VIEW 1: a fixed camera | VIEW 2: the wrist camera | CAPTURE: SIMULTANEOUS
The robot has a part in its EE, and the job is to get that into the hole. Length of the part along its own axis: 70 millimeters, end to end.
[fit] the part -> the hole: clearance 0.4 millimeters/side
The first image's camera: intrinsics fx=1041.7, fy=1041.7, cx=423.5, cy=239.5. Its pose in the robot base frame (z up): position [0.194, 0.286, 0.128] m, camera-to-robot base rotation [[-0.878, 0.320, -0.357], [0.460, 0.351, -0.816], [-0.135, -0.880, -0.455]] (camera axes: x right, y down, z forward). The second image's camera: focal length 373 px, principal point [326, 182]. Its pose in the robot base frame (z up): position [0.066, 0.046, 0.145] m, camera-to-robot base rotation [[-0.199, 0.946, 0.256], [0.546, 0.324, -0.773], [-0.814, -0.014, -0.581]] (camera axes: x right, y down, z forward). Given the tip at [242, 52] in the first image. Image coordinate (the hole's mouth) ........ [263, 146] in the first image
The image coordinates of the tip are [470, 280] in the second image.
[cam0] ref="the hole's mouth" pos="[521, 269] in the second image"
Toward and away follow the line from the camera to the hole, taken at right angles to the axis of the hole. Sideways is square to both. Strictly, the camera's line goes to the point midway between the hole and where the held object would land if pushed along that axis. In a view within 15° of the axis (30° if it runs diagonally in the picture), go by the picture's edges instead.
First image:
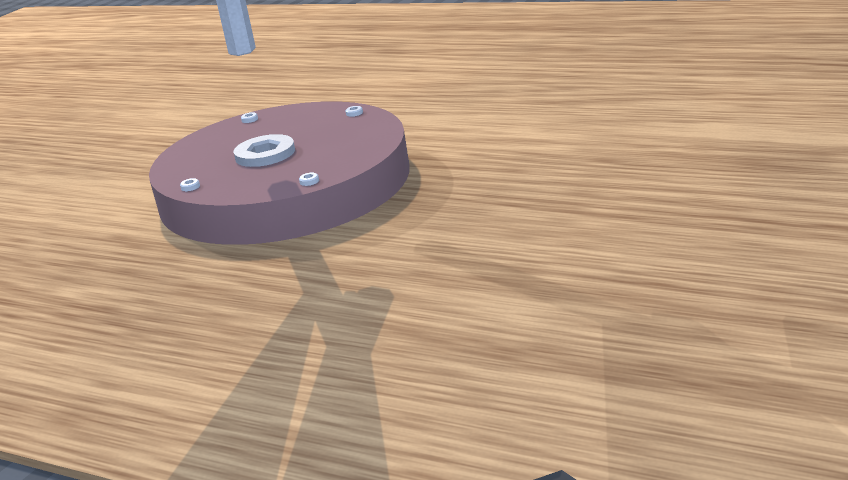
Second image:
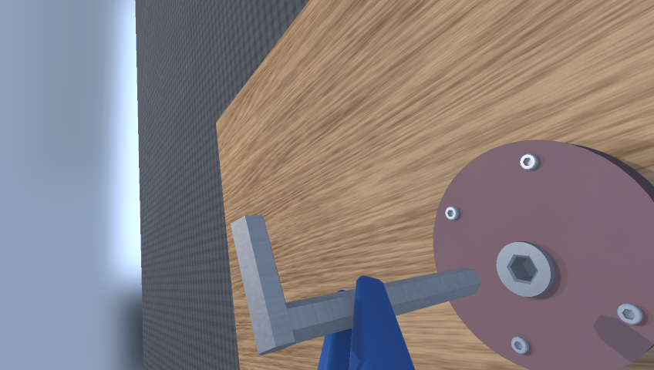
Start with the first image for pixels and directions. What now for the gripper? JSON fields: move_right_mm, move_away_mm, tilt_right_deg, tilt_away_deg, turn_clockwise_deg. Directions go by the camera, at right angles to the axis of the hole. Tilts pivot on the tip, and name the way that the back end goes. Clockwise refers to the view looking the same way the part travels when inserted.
{"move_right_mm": 0.0, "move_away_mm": -0.4, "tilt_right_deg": 0, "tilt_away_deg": 0, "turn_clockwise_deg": 0}
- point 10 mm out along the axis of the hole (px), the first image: [256, 115]
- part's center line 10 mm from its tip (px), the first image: [235, 18]
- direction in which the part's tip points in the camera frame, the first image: [0.14, 0.88, 0.46]
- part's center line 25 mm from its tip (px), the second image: [413, 293]
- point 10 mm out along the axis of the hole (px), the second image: [506, 272]
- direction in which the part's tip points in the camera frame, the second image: [0.81, 0.01, 0.58]
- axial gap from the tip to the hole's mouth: 29.8 mm
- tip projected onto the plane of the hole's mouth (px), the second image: [521, 268]
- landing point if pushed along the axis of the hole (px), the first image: [263, 145]
